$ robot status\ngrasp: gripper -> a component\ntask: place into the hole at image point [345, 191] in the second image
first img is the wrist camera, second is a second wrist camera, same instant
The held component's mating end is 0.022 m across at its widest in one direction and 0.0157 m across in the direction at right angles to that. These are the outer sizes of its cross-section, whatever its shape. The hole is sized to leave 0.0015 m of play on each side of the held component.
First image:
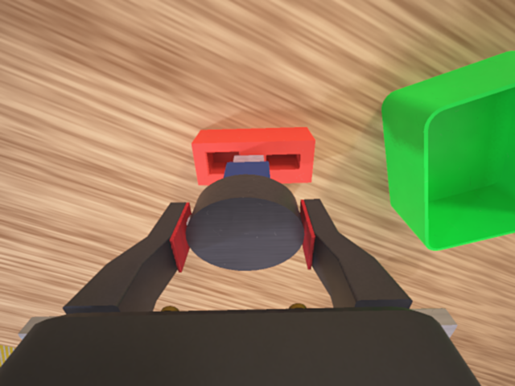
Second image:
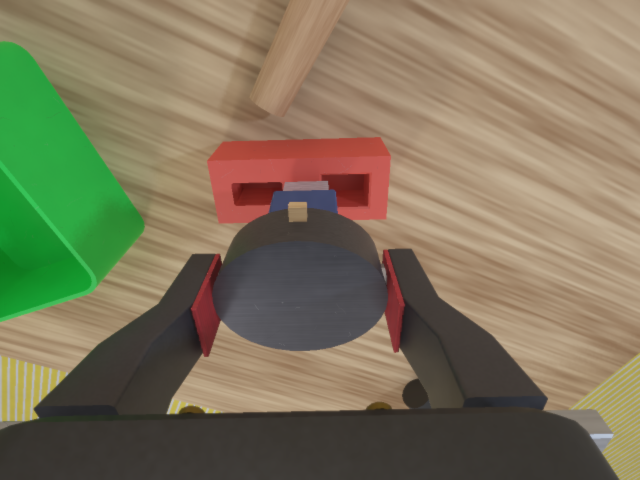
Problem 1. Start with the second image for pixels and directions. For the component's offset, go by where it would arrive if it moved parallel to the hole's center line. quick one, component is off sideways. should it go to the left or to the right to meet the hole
to the right
